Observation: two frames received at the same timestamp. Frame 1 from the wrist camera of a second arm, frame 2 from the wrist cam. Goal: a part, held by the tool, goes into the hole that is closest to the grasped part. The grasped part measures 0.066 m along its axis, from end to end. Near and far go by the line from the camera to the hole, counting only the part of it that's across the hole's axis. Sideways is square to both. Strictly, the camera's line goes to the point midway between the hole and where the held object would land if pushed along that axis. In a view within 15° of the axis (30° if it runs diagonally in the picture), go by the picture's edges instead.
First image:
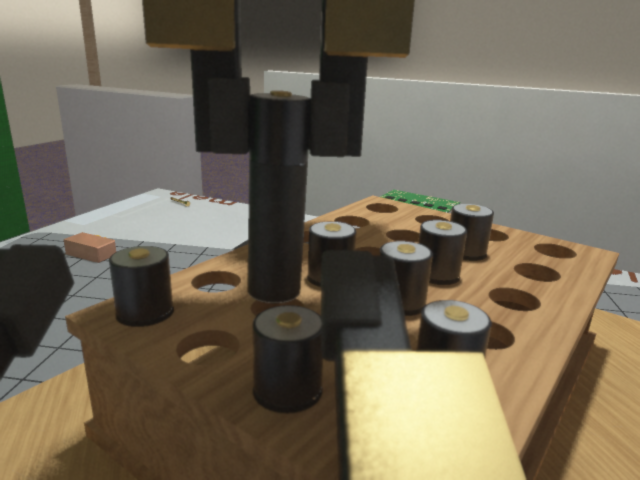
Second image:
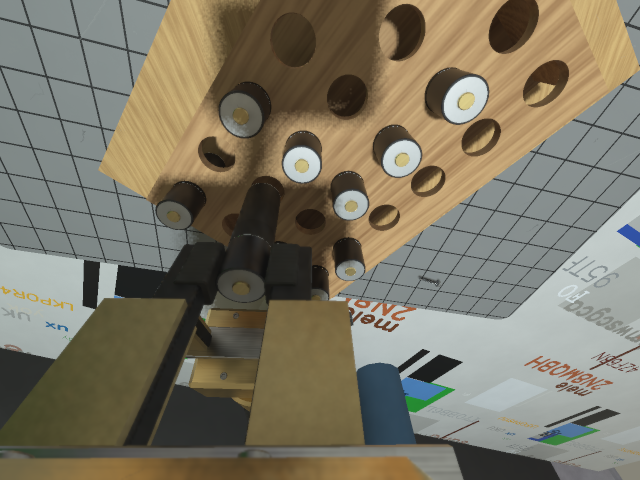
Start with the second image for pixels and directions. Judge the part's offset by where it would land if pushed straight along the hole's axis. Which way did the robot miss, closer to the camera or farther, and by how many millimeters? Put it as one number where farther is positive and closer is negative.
+0.9 mm
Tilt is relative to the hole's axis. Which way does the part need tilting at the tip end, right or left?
Right
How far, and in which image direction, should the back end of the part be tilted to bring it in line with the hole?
2° to the left
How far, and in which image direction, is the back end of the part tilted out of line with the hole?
2° to the right
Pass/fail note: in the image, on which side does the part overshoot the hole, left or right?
Left
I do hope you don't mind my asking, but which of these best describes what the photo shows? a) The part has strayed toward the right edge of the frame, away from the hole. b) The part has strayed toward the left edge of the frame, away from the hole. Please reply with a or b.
b
